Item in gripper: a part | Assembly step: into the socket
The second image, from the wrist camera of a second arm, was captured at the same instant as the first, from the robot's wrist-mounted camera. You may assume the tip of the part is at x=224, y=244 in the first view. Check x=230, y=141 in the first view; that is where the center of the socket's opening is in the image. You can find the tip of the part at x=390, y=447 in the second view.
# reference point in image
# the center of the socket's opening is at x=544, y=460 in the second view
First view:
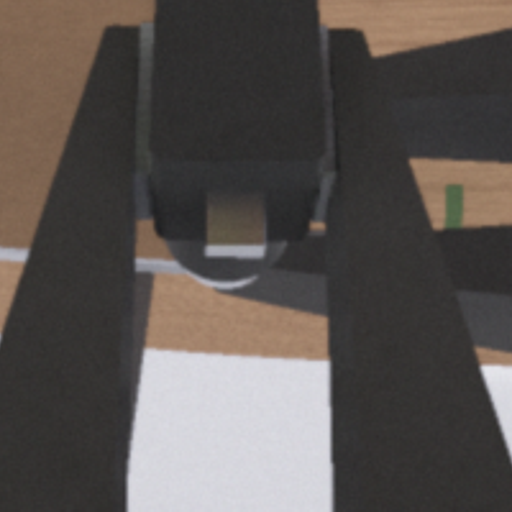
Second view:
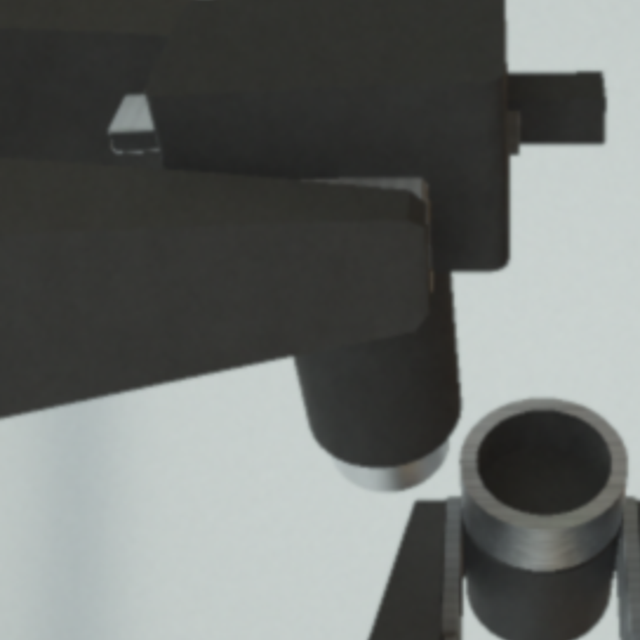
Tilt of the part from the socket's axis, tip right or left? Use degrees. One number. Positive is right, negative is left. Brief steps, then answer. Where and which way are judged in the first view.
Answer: Tip at x=224, y=244
30 mm back along its center line: x=231, y=126
If it were straight, that would be at x=232, y=119
The difference has a component of 0.0 px right
At about 9.84 px/mm, that's 0.0 / 9.84 = 0.0 mm
Its tail end leans asin(0.0 / 30) = 0° that way
Answer: 0
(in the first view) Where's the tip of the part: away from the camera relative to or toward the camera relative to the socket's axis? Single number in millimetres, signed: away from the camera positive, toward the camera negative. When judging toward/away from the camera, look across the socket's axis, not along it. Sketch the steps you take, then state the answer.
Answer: The first view: tip at x=224, y=244, socket at x=230, y=141
The second view: tip at x=390, y=447, socket at x=544, y=460
Let g be the gap along the axis, d the offset away from the first view's camera, and s the offset to the right in the first view
s ≈ 0.1 mm
In the first view it looks -12.9 mm out along the axis: 0.5 g + 0.86 d = -12.9
In the second view it looks 0.6 mm out along the axis: 0.63 g - 0.78 s = 0.6
Solving: g = 1.1 mm, d = -15.6 mm
Answer: -15.6
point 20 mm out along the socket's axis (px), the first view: x=235, y=55
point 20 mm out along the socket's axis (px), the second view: x=550, y=315
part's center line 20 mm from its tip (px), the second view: x=368, y=300
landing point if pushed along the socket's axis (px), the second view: x=391, y=453
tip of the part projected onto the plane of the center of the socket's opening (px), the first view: x=224, y=248
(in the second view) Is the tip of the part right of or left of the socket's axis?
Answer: left
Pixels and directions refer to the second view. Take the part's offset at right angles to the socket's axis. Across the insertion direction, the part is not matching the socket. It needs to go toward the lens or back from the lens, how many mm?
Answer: Toward the lens, 1.7 mm.
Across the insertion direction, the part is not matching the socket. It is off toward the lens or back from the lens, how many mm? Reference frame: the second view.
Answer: Back from the lens, 1.7 mm.
